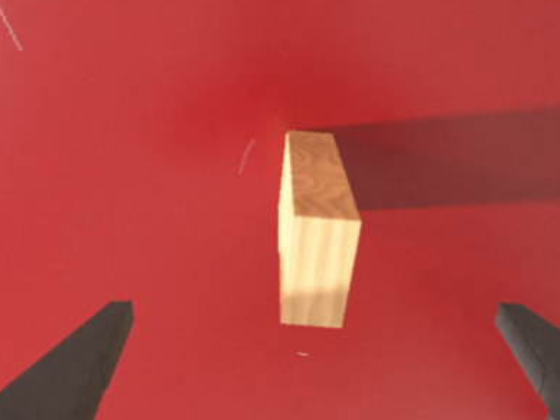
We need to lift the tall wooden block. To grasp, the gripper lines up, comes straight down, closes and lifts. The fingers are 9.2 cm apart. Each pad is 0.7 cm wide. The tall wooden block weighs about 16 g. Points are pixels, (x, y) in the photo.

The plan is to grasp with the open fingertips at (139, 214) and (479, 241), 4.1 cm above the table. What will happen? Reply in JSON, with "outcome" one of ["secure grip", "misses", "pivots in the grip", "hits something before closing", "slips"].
{"outcome": "secure grip"}
